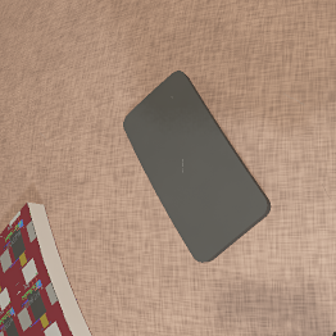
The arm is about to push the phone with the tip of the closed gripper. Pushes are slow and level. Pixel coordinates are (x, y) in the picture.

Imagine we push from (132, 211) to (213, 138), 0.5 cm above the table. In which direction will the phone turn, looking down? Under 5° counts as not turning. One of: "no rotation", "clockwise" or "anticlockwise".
no rotation
